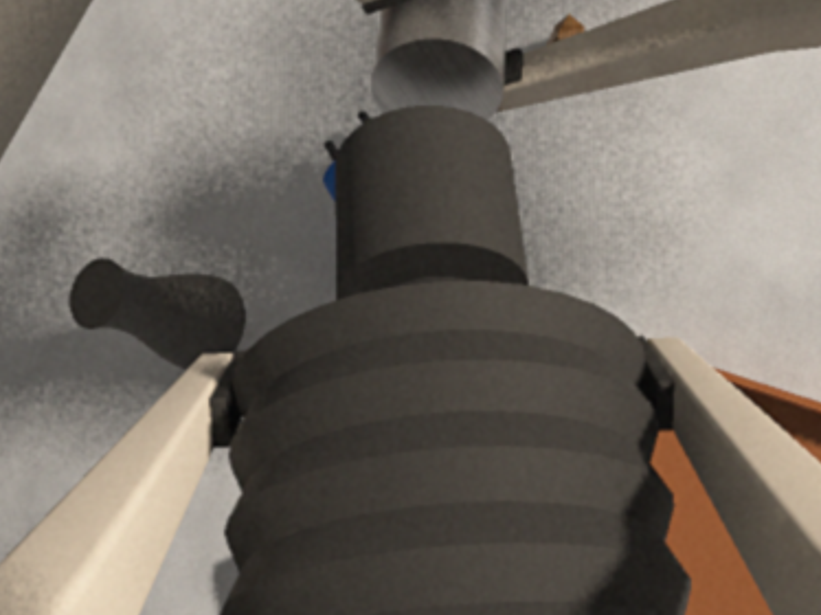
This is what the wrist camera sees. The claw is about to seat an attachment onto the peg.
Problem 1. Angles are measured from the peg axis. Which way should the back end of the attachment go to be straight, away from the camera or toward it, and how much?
Toward the camera, 2 degrees.

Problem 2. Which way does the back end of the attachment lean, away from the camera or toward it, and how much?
Away from the camera, 2 degrees.

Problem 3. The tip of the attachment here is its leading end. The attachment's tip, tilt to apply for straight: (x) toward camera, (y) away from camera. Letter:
y

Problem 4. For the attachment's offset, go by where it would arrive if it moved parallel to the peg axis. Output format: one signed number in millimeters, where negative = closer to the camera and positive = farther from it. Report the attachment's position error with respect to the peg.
2

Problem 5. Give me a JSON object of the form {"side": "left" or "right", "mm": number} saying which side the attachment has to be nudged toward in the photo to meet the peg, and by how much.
{"side": "right", "mm": 1}

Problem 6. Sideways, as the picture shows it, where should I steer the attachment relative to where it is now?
Further right

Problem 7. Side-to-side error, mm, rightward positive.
-1 mm

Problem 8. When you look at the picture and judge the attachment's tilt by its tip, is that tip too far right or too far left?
The tip is too far left.

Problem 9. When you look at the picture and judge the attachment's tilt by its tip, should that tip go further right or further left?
The tip should go further right.

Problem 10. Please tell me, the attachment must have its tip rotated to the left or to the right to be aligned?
To the right.
